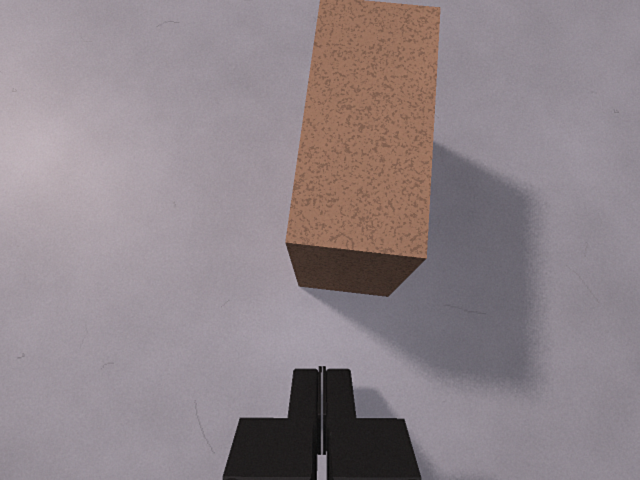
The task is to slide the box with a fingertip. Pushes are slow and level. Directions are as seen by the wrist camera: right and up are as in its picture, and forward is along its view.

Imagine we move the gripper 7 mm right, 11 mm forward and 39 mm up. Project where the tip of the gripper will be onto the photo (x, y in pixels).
(343, 261)

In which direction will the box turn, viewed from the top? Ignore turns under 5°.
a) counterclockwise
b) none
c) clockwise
b

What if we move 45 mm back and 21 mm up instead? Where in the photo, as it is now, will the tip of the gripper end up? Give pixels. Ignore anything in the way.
(322, 355)

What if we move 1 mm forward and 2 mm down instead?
(322, 389)

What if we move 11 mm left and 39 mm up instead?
(287, 263)

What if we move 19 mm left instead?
(263, 383)
